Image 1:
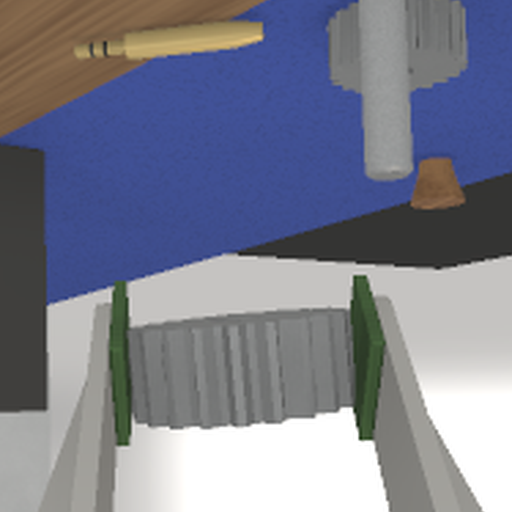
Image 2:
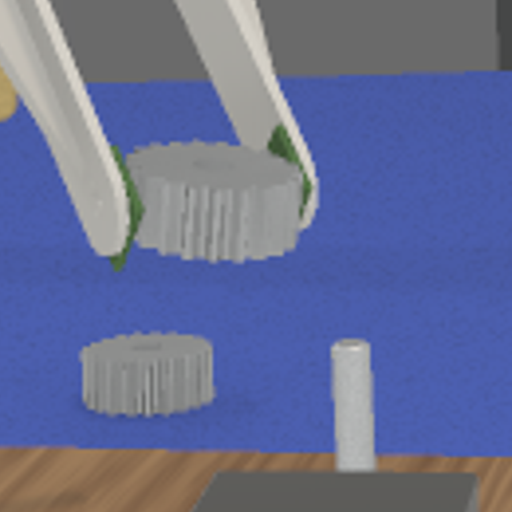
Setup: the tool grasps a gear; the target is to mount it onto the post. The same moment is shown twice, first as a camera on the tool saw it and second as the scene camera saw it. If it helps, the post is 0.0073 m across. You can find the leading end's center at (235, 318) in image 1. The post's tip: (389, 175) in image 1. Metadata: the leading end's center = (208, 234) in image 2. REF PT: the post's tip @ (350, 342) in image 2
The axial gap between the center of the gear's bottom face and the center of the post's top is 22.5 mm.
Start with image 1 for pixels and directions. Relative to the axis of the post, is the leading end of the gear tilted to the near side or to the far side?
near side
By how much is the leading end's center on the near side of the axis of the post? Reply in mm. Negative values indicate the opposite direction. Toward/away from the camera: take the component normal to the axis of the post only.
+10
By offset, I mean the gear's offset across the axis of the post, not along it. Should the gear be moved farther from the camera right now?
Yes
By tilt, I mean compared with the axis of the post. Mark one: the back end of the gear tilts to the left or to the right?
right
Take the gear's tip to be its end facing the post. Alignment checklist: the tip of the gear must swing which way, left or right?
right
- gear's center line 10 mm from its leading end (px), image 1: (241, 385)
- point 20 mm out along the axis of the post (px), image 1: (394, 303)
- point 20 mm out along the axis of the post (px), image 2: (345, 237)
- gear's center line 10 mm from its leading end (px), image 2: (212, 183)
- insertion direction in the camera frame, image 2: [0.05, 1.00, 0.03]
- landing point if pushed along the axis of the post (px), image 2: (214, 353)
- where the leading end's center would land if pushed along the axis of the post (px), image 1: (231, 169)
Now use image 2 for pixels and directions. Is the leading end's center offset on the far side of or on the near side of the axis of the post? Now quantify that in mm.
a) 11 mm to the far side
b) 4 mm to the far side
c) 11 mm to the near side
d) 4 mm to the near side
d
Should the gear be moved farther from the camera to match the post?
Yes
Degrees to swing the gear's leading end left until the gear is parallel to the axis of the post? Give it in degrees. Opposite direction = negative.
-7.2
